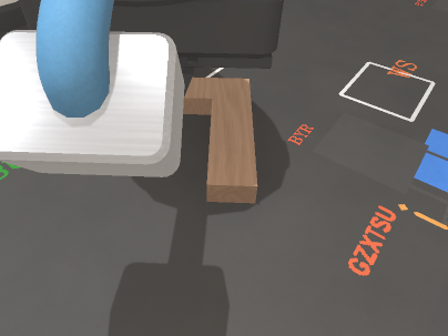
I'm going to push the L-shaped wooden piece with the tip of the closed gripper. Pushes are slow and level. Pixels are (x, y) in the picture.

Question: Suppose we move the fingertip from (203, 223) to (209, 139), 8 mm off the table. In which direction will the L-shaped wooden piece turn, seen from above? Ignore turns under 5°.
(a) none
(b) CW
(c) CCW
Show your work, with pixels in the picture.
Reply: In the picture, it goes mostly up.
The center of mass is at (210, 117).
The push's line passes through the center of mass.
Pushing up, through the center of mass, slides it with almost no turn.
Answer: a
